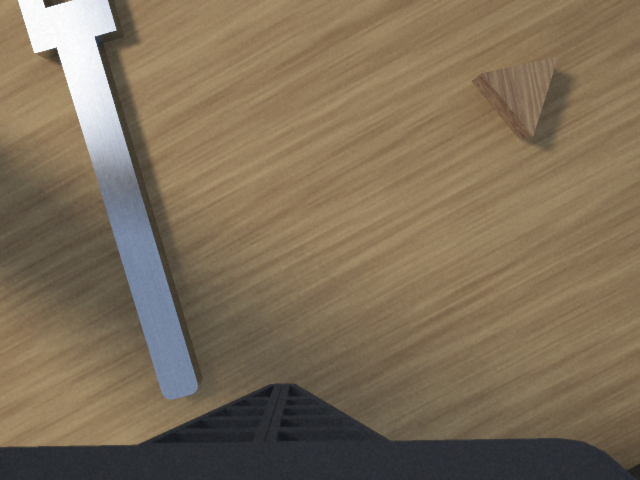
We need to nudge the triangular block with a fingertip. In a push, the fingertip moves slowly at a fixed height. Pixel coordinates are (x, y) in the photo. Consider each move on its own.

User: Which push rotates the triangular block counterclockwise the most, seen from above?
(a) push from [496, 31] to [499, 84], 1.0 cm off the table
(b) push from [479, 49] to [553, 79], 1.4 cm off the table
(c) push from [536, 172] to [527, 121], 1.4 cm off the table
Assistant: (a)
